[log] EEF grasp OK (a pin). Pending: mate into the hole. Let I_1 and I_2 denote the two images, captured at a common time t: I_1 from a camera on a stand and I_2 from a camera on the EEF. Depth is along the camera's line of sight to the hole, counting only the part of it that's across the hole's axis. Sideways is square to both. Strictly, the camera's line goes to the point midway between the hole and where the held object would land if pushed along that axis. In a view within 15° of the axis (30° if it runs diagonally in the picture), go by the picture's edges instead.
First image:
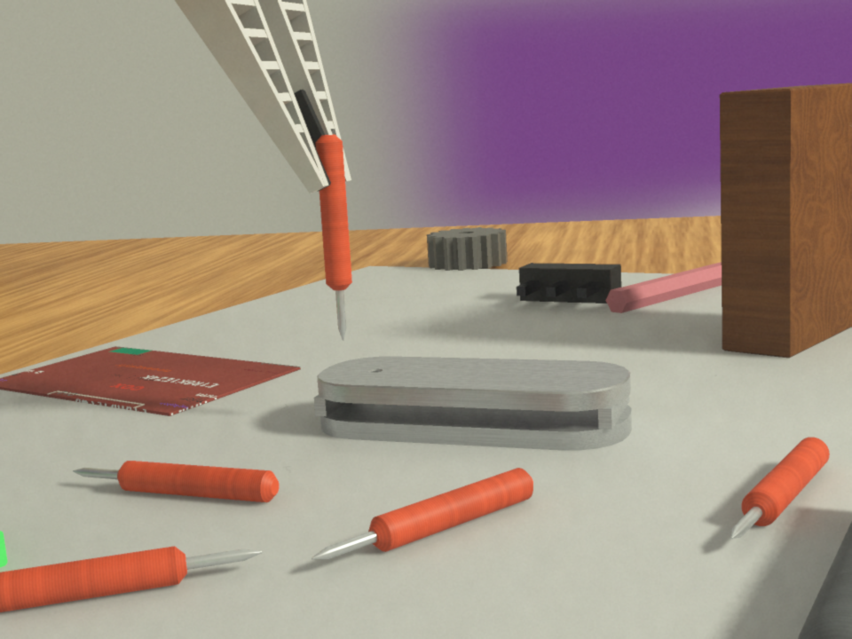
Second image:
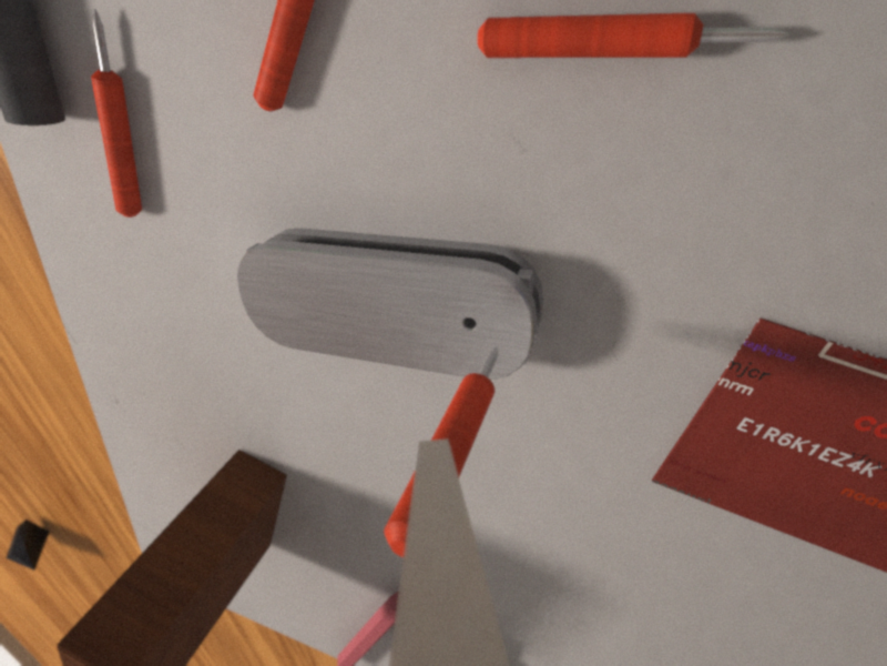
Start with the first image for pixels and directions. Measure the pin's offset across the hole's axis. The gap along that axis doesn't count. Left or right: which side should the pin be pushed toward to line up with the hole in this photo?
right
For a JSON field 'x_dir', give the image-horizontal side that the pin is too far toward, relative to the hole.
left
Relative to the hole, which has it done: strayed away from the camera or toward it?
away
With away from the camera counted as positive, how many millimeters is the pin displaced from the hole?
3.4 mm
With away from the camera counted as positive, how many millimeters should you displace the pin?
-3.4 mm
